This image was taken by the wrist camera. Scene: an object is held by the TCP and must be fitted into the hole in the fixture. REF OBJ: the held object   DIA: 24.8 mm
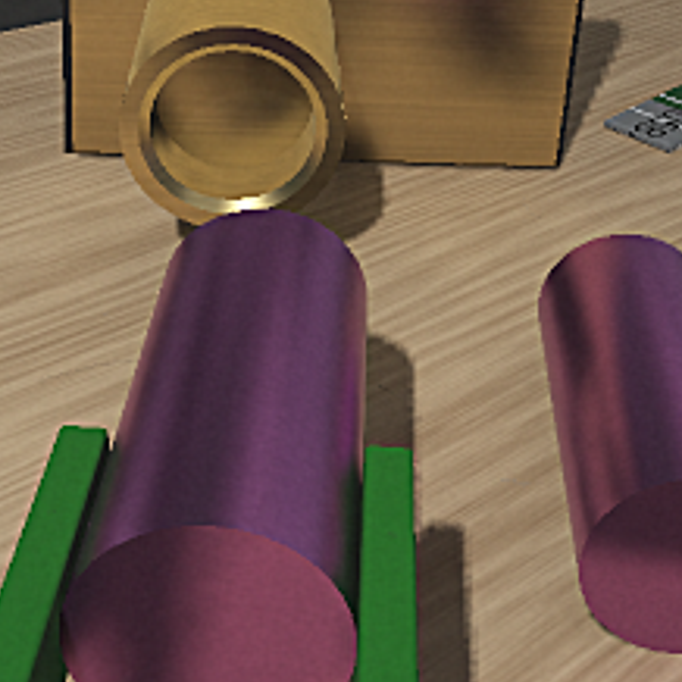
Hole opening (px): [232, 131]
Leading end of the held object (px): [265, 298]
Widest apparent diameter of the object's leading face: 206 px
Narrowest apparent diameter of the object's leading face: 174 px
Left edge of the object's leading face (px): [162, 292]
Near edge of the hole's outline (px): [235, 54]
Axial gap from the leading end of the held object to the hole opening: 45.3 mm
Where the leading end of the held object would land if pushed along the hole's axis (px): [266, 134]
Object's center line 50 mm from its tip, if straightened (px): [262, 626]
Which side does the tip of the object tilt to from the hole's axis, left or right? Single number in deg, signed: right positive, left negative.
5.0
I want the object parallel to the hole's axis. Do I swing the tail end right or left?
Right
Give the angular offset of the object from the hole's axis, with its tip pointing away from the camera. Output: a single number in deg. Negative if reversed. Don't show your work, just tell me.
0.0
